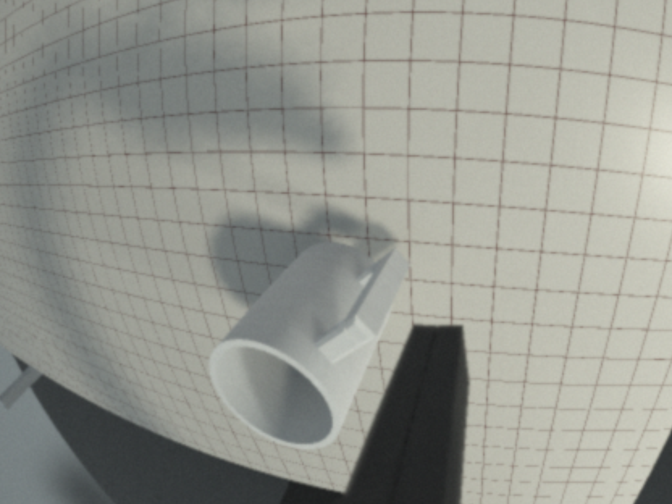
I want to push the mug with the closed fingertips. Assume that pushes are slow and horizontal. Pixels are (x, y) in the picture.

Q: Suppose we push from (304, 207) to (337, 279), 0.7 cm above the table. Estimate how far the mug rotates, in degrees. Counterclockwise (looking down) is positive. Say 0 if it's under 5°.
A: 0
